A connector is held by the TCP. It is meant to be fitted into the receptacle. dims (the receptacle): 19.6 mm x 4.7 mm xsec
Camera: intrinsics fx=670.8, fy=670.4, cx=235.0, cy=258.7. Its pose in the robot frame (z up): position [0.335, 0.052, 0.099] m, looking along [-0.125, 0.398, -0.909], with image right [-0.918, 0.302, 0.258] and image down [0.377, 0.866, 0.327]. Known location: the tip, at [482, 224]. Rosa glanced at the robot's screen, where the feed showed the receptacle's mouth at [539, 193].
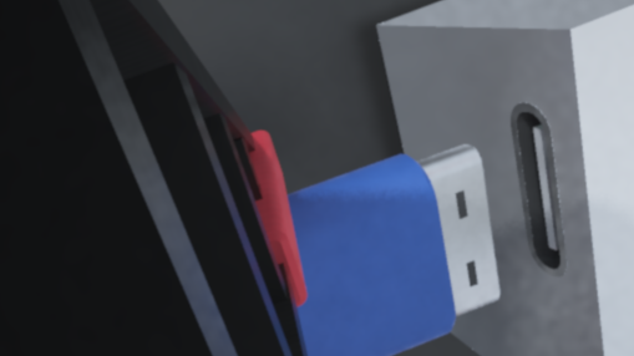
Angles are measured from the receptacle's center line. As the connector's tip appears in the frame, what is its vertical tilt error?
Tip tilted down
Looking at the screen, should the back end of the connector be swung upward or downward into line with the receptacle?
downward
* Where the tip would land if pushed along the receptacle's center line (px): [548, 196]
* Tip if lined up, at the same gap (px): [474, 221]
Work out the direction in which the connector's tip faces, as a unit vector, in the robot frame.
[-1.00, 0.03, 0.02]
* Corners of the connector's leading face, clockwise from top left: [460, 141], [482, 148], [503, 304], [482, 290]
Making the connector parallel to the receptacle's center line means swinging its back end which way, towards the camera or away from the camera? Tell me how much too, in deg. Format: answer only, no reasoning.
0°
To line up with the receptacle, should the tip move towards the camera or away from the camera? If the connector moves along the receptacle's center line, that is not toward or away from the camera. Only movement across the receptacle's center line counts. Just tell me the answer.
Away
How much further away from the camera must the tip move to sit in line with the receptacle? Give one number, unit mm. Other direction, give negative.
+1.4
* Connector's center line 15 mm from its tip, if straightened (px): [360, 276]
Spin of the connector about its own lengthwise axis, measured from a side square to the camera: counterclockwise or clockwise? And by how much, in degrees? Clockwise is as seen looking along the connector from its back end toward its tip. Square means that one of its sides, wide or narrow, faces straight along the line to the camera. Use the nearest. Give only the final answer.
Clockwise, 28°
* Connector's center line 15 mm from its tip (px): [358, 271]
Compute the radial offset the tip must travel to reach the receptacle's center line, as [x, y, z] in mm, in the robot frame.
[0.0, 0.0, -1.6]
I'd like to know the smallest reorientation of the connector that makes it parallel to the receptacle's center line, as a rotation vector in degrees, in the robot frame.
[0, -1, 2]
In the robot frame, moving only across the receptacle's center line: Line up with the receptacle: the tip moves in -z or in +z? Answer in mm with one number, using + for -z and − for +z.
+1.6
